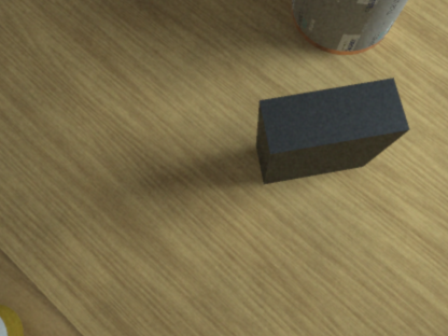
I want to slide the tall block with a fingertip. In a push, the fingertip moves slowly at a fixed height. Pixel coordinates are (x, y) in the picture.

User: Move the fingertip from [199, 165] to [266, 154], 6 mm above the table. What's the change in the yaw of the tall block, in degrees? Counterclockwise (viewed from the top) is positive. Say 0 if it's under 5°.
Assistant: 0
